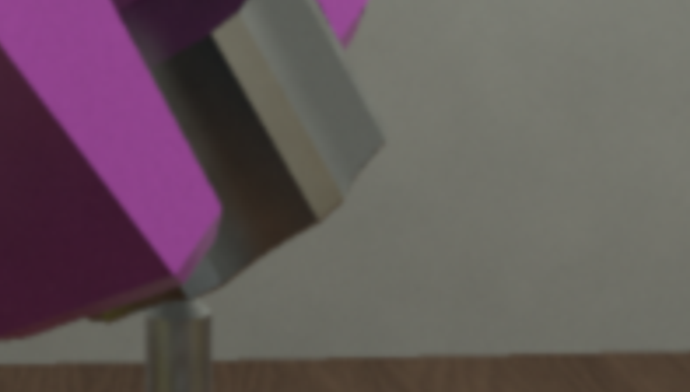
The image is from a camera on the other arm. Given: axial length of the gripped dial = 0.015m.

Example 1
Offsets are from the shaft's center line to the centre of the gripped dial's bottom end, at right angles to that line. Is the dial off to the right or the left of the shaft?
It's off to the right.
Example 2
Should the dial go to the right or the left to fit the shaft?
It should go to the left.
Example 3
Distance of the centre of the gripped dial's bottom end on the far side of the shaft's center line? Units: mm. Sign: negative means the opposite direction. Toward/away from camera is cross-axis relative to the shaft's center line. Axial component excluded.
-6.3
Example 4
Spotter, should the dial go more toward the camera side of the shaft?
No
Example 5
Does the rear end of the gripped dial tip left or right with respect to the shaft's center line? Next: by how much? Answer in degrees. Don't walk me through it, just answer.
Left, 29 deg
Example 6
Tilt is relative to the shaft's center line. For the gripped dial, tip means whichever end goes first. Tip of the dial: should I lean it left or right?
Left.
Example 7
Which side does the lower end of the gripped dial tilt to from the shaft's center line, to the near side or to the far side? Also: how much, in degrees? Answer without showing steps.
Far side, 10 deg
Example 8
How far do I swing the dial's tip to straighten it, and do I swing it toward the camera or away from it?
10°, toward the camera
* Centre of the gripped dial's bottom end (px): (230,213)
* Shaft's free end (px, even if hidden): (178,297)
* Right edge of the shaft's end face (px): (196,296)
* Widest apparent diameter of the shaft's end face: 36 px
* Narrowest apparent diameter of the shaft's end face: 8 px
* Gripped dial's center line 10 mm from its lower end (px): (164,98)
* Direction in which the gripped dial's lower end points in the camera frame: [0.48, 0.87, 0.11]
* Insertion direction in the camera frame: [0.01, 1.00, -0.07]
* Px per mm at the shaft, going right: 13.0
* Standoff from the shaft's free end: 7.3 mm
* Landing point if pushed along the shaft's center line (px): (231,314)
